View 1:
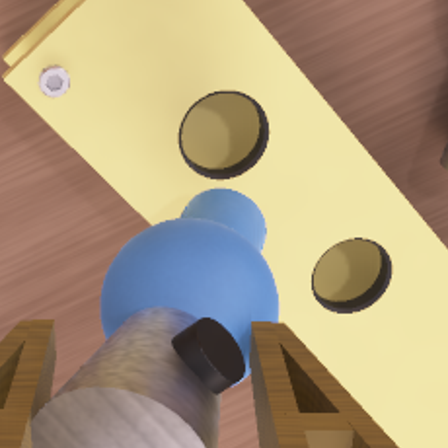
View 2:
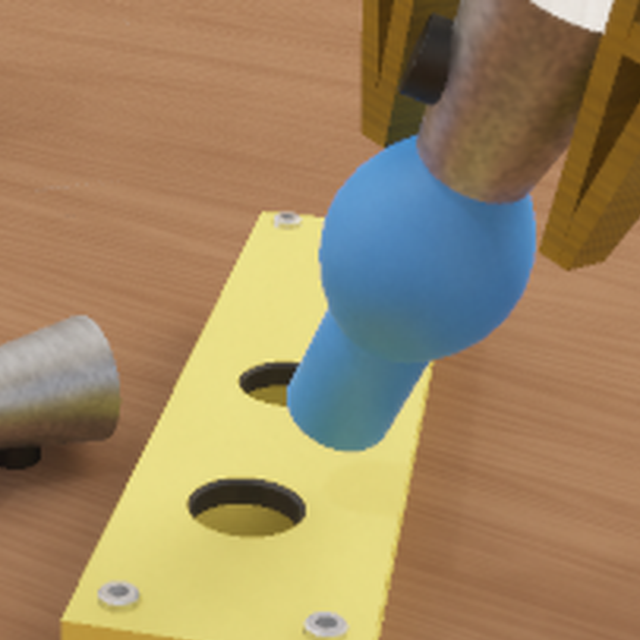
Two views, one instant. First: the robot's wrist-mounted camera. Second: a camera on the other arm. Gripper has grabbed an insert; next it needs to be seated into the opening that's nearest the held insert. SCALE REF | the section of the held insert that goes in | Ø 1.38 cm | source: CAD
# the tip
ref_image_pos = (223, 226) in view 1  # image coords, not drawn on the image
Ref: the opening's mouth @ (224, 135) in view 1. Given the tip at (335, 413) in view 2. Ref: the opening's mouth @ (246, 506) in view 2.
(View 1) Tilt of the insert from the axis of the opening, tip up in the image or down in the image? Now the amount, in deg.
1 degree up
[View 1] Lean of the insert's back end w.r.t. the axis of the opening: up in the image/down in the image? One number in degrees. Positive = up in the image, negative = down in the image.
-1
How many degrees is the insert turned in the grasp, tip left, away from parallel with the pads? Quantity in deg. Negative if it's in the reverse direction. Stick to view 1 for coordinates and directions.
-14
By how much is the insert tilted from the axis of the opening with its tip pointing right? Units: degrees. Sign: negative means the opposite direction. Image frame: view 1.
23
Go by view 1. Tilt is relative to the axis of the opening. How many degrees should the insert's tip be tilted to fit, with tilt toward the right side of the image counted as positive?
-23°
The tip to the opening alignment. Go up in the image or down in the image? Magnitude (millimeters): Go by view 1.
12 mm up
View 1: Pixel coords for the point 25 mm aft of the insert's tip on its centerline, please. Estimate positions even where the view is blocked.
(190, 302)
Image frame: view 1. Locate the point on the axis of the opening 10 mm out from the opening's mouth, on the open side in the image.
(238, 155)
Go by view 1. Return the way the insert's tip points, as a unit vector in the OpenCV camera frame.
[0.25, -0.42, 0.87]
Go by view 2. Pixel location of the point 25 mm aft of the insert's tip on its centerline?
(421, 258)
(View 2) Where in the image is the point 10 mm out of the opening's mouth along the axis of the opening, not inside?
(252, 436)
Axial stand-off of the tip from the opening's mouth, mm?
11 mm
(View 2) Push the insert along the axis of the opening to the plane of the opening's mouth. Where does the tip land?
(326, 489)
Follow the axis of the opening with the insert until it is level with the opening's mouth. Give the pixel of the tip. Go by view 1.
(209, 201)
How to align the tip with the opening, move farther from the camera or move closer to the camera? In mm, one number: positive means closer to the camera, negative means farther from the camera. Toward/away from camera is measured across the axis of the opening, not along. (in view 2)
6
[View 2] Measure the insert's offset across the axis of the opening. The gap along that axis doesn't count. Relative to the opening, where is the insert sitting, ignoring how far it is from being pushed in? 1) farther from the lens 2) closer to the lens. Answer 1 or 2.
1
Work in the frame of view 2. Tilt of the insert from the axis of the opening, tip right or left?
Left
